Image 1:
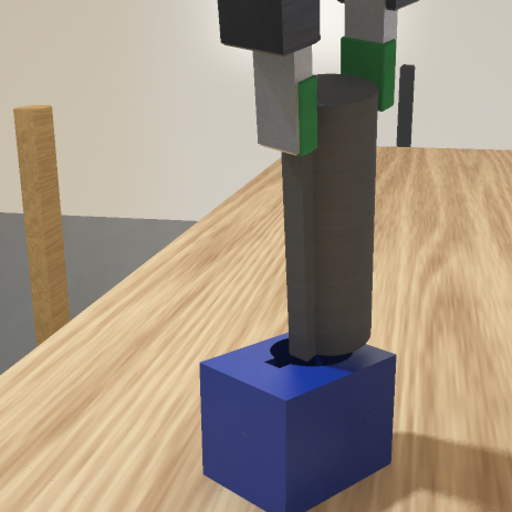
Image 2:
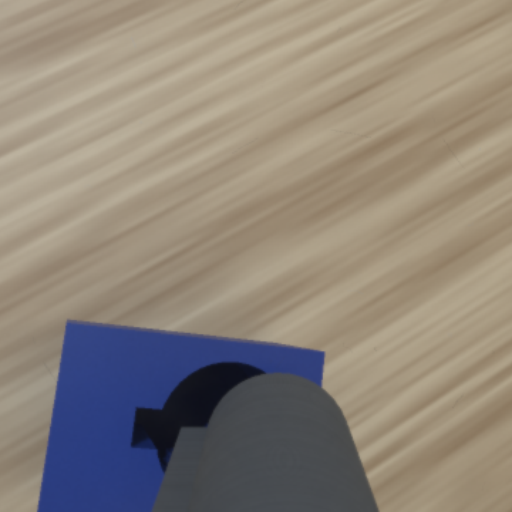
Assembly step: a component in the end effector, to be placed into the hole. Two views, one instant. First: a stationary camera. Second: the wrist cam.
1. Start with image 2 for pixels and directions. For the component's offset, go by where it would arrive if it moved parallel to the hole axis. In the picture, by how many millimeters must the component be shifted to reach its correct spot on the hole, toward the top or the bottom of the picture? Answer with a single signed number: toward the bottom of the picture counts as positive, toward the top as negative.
-2 mm
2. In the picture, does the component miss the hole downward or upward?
It misses downward in the picture.
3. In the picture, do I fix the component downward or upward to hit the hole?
Fix it upward in the picture.
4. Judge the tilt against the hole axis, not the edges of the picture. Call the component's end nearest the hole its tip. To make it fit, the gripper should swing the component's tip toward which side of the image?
Left
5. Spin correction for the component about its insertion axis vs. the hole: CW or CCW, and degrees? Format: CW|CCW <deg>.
CW 8
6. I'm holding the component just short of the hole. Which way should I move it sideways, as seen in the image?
Left.
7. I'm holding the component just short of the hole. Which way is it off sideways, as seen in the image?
Right.
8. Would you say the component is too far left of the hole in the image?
No
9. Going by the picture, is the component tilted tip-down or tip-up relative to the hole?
tip-up
